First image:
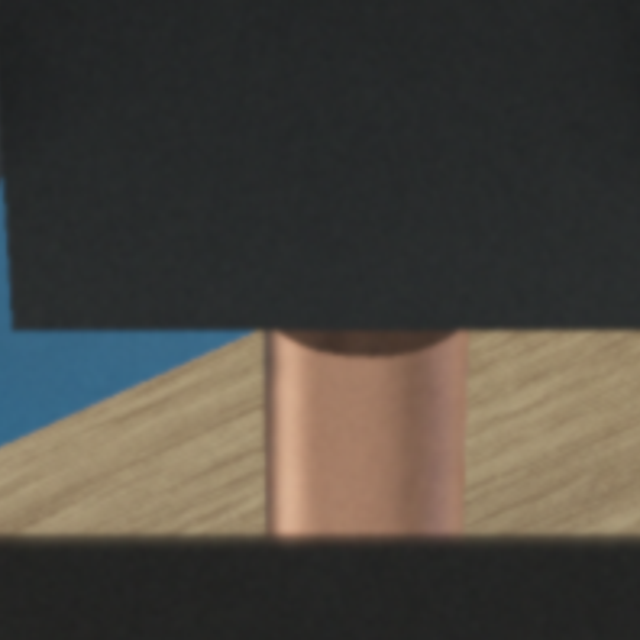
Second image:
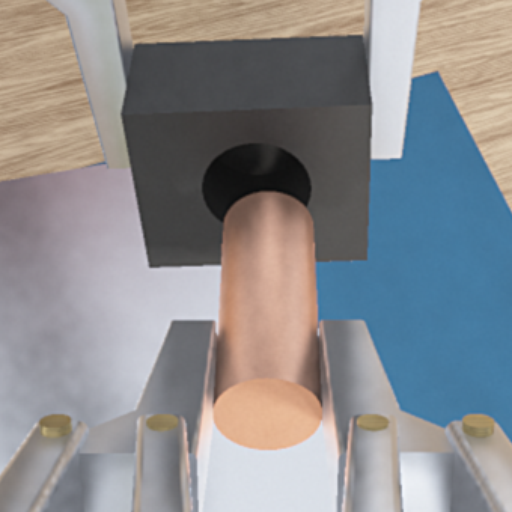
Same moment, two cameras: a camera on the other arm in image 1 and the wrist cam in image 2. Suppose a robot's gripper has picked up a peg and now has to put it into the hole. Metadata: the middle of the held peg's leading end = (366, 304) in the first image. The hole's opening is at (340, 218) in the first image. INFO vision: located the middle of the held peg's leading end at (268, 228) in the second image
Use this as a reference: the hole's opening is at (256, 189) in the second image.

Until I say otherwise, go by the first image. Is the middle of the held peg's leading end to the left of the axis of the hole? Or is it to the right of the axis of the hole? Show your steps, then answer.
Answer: Tip at (366, 304), hole at (340, 218)
Gap along the axis ≈ 10.7 mm
Pushed straight in, it lands at (366, 204)
Its miss has a component of 26.6 px to the right
Scale that way ≈ 10.69 px/mm
Offset = 26.6 / 10.69 = 2.5 mm
=> right
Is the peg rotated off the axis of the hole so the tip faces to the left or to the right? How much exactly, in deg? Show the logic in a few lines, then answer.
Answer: Tip at (366, 304)
20 mm back along its center line: (364, 482)
If it were straight, that would be at (365, 482)
The difference has a component of 0.4 px to the left
At about 10.06 px/mm, that's 0.4 / 10.06 = 0.0 mm
Its back end leans asin(0.0 / 20) = 0° that way
=> 0°
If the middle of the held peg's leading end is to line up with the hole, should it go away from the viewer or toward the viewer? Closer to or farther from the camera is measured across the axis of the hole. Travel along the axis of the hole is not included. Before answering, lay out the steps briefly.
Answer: The first image: tip at (366, 304), hole at (340, 218)
The second image: tip at (268, 228), hole at (256, 189)
Let g be the gap along the axis, d the offset away from the first image's camera, and s the offset to the right in the first image
s ≈ 2.5 mm
In the first image it looks 8.2 mm out along the axis: 0.89 g - 0.45 d = 8.2
In the second image it looks 8.4 mm out along the axis: 0.59 g + 0.8 d - 0.07 s = 8.4
Solving: g = 10.7 mm, d = 2.9 mm
=> toward
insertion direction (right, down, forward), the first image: [0.00, -0.94, -0.35]
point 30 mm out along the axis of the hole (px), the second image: (255, 277)
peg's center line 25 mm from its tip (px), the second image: (268, 305)
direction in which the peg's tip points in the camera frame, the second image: [-0.01, -0.72, 0.70]
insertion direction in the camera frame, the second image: [-0.01, -0.72, 0.69]
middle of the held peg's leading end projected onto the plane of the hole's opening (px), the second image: (268, 199)
